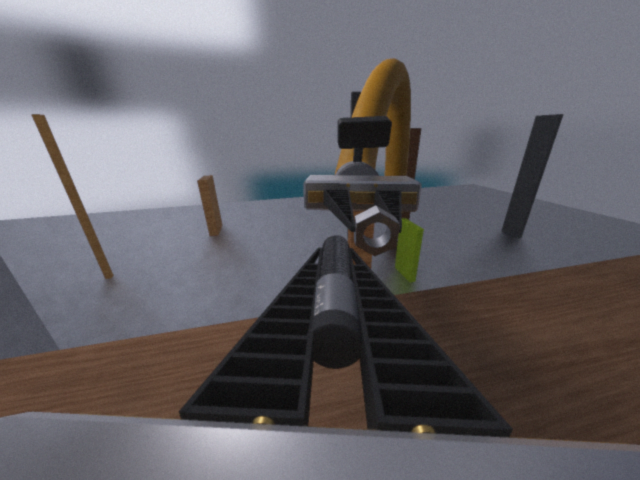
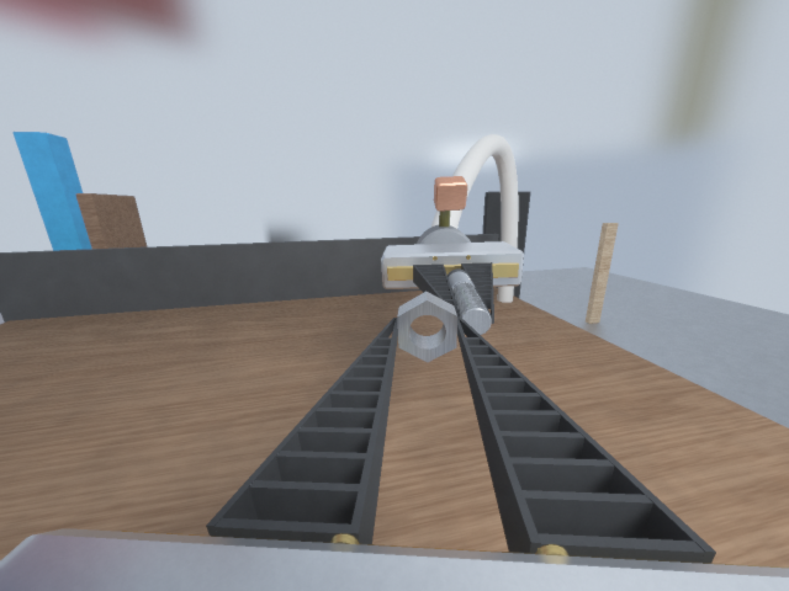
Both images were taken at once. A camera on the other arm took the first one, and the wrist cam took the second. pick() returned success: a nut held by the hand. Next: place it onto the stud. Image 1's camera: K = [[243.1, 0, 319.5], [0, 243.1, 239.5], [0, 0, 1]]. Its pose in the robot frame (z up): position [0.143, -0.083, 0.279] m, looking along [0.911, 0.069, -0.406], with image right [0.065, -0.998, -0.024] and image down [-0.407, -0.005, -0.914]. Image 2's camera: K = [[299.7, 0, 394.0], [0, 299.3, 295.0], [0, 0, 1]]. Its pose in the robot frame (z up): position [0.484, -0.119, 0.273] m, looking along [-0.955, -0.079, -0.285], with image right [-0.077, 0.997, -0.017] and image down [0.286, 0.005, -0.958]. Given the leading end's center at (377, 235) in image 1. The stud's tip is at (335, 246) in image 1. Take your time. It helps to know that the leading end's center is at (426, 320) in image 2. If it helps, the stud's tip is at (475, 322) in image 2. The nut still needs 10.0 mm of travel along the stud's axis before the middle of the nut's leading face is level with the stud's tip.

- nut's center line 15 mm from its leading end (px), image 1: (374, 228)

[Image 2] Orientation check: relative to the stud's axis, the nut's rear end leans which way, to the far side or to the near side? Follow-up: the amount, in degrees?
near side, 2°

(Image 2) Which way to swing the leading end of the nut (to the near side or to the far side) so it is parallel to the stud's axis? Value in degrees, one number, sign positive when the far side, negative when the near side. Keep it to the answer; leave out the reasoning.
-2

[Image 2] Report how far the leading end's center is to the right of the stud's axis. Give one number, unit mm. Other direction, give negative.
-29

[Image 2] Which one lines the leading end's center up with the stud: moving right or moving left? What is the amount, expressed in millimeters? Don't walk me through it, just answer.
right, 29 mm

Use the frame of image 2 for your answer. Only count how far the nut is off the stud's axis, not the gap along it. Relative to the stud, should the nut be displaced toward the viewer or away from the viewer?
Away from the viewer

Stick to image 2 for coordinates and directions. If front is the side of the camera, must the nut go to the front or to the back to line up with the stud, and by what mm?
To the back, 13 mm.
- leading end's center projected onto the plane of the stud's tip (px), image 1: (379, 240)
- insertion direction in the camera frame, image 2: [0.08, -0.33, 0.94]
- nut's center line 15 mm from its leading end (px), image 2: (427, 330)
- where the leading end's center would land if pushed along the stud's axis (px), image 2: (426, 314)
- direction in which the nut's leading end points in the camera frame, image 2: [0.08, -0.29, 0.95]
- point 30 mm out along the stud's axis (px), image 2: (486, 345)
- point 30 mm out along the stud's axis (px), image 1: (335, 232)
